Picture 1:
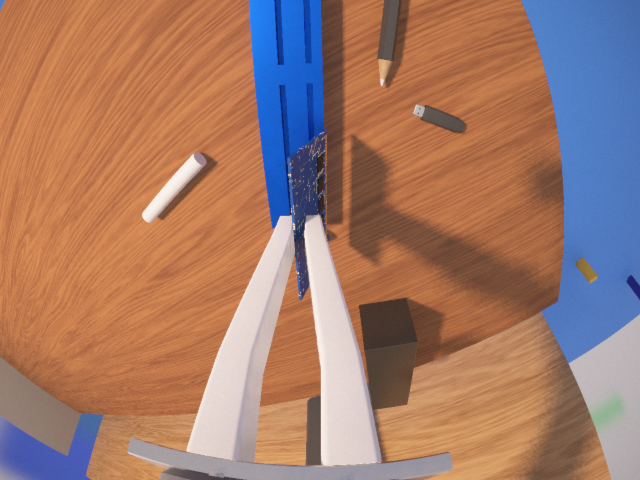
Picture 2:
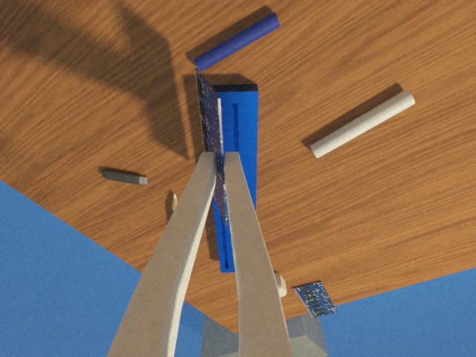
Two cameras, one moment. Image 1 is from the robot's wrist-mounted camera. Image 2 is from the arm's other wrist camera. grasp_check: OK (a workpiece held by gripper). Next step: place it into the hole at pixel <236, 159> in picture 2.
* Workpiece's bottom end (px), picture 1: (326, 197)
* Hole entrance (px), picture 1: (287, 157)
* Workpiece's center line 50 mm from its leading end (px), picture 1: (297, 238)
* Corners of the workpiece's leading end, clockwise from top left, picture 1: (324, 133), (326, 133), (327, 249), (325, 249)
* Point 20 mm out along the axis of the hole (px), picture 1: (284, 169)
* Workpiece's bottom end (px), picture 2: (202, 133)
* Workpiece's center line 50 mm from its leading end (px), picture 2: (222, 171)
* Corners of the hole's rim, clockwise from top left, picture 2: (232, 104), (237, 104), (240, 201), (236, 201)
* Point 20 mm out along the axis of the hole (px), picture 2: (236, 173)
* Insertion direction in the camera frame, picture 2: [0.00, -0.60, 0.80]
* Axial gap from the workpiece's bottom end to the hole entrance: 6.1 mm
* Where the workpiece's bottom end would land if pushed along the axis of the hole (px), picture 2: (203, 130)
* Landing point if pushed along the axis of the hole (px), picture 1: (325, 193)
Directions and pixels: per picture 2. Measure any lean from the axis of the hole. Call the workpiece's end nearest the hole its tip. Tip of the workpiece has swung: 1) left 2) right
1
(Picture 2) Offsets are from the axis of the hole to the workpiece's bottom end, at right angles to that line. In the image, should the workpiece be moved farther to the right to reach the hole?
Yes
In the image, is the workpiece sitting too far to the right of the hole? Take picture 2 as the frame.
No
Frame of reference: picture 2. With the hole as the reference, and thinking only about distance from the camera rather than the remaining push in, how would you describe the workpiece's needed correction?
Further from the camera
